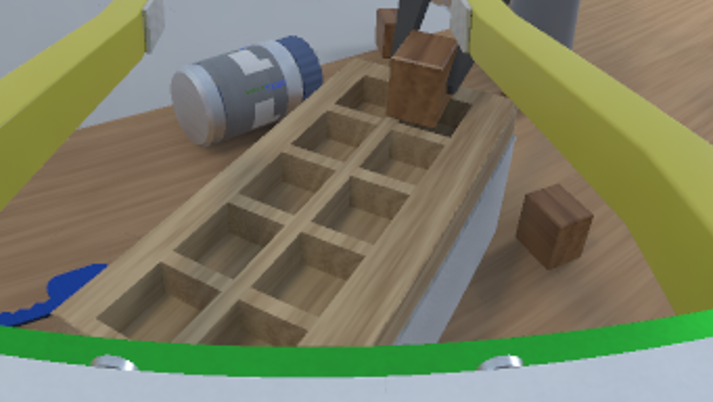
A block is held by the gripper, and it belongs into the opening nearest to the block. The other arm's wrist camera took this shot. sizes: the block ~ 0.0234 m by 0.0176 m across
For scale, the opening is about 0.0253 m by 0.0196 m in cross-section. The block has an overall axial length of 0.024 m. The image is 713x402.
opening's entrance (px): (436, 113)
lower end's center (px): (419, 106)
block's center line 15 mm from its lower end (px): (424, 70)
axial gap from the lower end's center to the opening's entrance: 2 mm
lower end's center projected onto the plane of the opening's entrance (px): (419, 110)
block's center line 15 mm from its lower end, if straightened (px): (423, 69)
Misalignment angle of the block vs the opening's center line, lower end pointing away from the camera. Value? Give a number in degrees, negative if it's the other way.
1
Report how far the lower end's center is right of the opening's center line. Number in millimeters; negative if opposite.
-6
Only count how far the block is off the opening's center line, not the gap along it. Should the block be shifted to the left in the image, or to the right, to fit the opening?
It should be shifted to the right.
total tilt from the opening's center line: 2°
